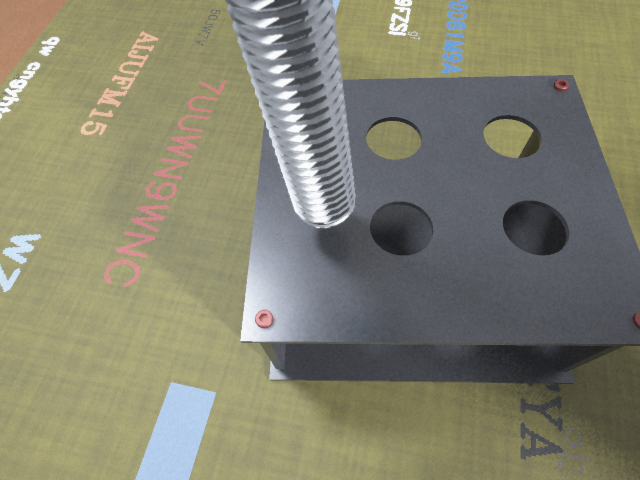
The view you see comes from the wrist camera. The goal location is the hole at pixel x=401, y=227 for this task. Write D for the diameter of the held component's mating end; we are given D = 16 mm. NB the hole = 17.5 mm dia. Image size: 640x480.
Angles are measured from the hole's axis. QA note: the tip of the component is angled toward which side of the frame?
Right
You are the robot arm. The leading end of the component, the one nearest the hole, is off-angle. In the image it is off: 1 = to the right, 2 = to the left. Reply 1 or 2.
1
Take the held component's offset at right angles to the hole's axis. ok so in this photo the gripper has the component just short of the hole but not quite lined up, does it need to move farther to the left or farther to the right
farther to the right
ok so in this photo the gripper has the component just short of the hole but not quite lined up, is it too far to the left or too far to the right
too far to the left
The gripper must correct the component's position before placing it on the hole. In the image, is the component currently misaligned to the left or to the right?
To the left
